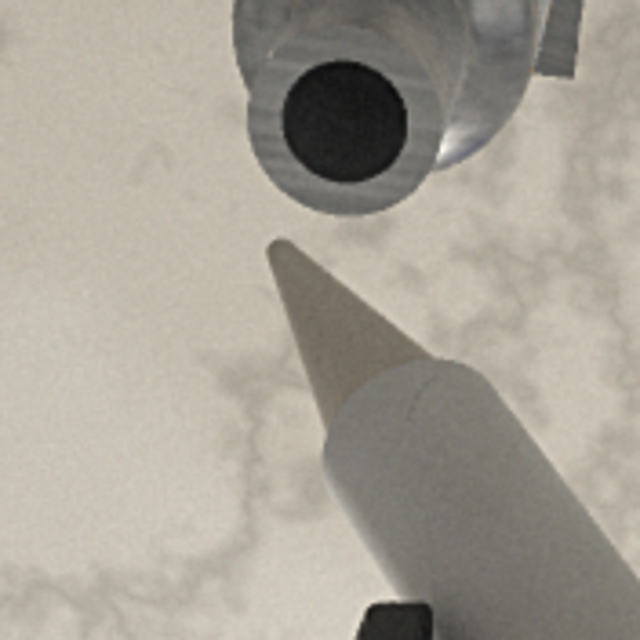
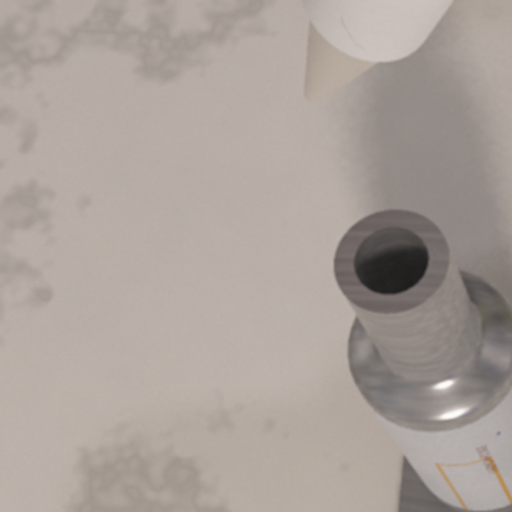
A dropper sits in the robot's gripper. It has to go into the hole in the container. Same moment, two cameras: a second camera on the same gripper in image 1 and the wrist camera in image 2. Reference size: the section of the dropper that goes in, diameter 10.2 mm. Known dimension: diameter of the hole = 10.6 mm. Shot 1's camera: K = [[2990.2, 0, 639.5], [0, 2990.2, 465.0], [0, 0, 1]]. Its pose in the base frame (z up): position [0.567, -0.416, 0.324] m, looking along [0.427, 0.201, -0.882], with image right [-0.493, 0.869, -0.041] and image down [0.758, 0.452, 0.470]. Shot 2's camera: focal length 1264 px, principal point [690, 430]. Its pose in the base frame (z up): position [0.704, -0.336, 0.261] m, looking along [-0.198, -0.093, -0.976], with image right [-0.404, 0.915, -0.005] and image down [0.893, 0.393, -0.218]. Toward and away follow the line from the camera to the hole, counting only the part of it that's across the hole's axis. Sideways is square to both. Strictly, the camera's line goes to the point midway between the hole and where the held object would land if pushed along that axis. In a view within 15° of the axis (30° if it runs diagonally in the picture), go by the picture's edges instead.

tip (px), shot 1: [279, 250]
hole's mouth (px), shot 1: [344, 122]
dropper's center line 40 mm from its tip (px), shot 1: [496, 561]
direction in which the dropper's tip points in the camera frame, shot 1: [-0.42, -0.53, 0.74]
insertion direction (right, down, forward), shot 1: [0.03, -0.38, 0.93]
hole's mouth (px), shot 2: [391, 260]
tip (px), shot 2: [313, 94]
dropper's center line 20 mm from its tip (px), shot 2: [353, 23]
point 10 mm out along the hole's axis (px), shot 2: [374, 227]
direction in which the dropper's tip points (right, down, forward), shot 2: [-0.46, 0.12, 0.88]
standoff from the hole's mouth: 3.91 cm
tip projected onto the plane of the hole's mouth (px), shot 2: [391, 251]
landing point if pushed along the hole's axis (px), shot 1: [344, 105]

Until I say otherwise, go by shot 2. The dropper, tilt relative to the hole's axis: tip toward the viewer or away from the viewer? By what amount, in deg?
away, 23°

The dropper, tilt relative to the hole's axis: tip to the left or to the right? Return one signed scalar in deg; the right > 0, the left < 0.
-19

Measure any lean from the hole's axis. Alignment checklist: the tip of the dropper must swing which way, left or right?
right

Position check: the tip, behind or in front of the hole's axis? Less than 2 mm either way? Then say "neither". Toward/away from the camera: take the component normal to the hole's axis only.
neither
